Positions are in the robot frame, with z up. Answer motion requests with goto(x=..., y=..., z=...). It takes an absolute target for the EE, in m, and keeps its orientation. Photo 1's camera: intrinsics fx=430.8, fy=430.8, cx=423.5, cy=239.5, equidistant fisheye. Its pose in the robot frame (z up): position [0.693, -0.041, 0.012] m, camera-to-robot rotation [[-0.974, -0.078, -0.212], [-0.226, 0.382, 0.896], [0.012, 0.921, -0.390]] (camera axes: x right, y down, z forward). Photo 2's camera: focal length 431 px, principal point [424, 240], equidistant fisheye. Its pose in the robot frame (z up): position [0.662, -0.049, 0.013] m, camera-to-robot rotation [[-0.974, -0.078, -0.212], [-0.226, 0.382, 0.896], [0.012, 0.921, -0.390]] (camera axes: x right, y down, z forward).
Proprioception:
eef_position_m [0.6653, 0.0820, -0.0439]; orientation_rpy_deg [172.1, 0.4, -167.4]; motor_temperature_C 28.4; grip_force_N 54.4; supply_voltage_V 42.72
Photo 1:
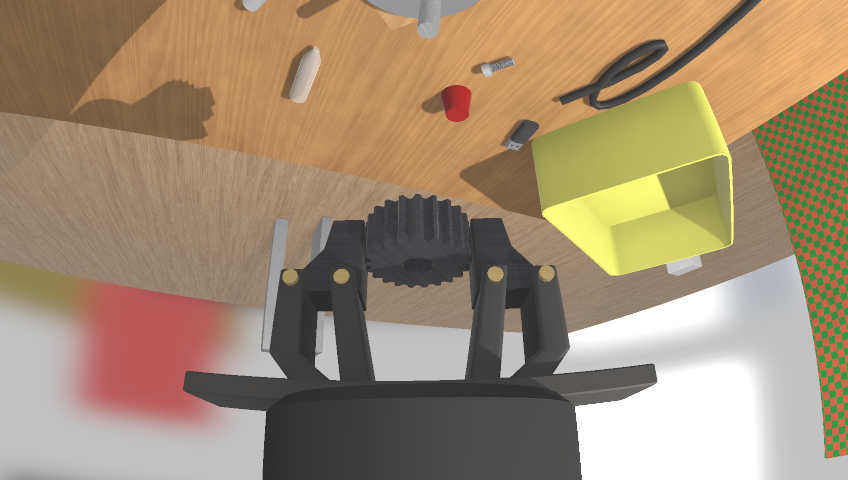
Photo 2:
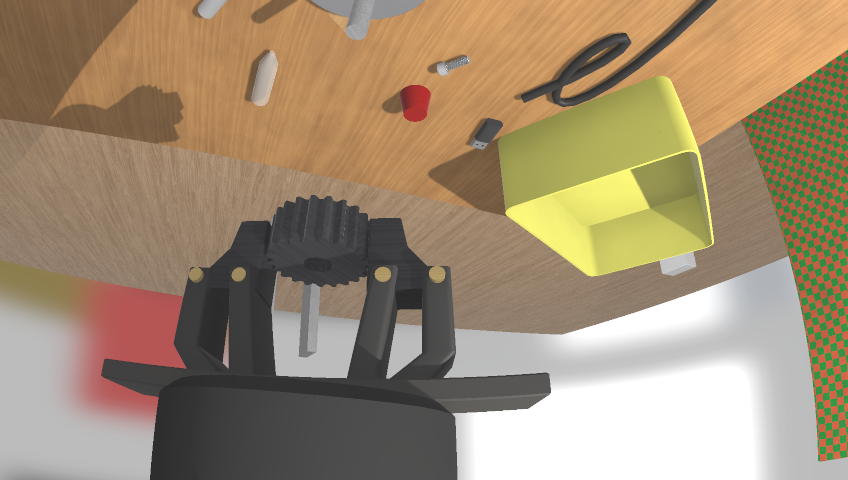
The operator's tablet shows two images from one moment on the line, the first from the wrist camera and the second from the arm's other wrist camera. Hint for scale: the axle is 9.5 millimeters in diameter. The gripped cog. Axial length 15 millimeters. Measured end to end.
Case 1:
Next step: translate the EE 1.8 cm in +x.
goto(x=0.6833, y=0.0820, z=-0.0439)

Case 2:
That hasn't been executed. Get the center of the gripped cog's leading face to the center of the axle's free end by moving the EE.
goto(x=0.6615, y=0.0770, z=-0.1349)

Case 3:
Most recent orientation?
[172.1, 0.4, -167.4]
